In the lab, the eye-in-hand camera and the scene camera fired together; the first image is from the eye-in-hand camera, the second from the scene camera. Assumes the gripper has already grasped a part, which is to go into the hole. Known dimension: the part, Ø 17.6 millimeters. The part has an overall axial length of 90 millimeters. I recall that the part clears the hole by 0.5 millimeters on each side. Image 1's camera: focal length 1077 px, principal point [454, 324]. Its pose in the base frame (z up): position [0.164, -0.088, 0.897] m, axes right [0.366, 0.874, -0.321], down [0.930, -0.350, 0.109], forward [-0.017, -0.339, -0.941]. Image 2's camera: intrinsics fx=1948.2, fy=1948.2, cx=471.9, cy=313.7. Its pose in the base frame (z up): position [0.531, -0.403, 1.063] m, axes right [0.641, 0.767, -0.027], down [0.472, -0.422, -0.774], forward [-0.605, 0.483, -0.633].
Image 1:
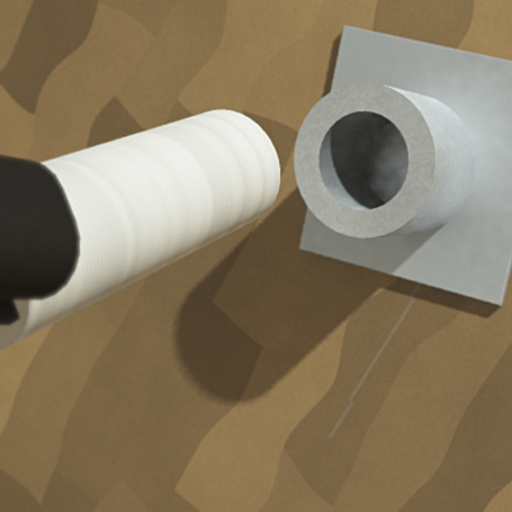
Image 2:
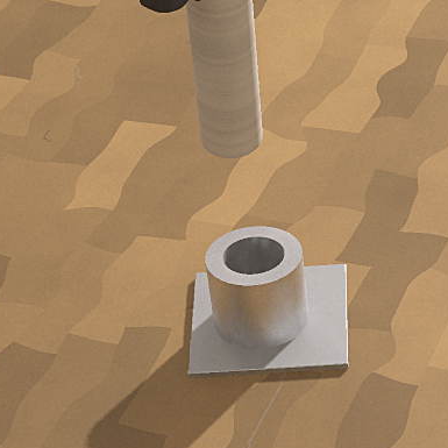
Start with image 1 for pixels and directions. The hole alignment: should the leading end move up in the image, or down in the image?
up
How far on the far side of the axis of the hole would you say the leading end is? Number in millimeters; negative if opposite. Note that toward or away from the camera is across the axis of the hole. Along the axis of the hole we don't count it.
2
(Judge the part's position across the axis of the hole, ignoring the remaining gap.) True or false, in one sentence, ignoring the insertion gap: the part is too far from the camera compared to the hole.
True, it is too far from the camera.
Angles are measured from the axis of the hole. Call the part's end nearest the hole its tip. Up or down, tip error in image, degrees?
Up 13.3°
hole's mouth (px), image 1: [363, 160]
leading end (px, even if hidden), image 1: [234, 165]
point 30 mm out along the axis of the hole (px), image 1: [290, 154]
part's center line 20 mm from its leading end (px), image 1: [161, 194]
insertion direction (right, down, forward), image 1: [0.32, -0.11, 0.94]
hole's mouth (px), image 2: [253, 255]
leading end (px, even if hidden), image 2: [232, 140]
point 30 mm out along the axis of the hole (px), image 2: [243, 173]
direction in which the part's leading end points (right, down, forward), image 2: [-0.03, 0.61, 0.79]
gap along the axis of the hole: 44 mm
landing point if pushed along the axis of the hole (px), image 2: [247, 260]
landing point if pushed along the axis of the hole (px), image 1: [351, 171]
